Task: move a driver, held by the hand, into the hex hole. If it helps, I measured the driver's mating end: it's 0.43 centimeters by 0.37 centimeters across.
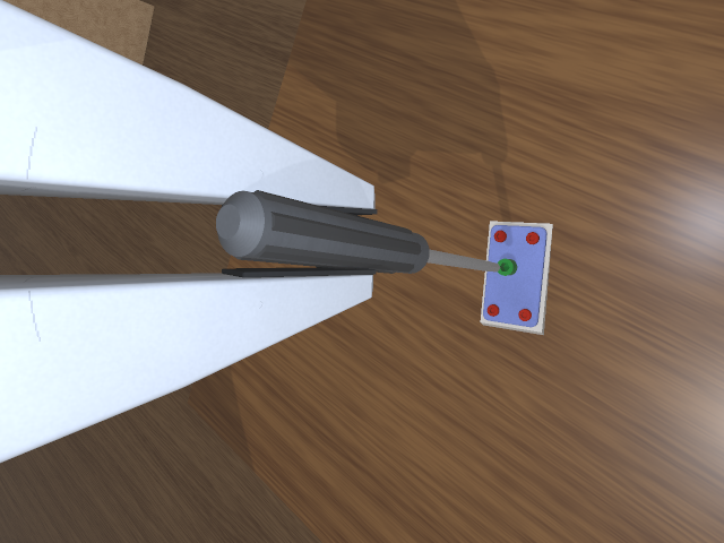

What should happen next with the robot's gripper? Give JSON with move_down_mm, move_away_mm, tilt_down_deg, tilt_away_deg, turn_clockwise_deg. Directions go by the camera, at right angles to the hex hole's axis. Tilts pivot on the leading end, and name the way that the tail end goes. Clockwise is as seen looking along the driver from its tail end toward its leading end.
{"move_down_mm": -0.2, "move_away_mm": 3.0, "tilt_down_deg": 3, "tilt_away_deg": 2, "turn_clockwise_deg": 3}
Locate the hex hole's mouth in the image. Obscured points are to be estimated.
(504, 267)
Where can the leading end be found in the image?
(495, 267)
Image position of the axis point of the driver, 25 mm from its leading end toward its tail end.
(475, 264)
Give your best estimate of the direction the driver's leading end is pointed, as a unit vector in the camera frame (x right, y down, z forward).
[0.55, 0.05, 0.84]
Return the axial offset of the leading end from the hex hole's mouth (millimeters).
20.4
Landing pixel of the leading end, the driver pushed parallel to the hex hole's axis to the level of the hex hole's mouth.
(510, 267)
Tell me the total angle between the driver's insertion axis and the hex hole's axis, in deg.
3
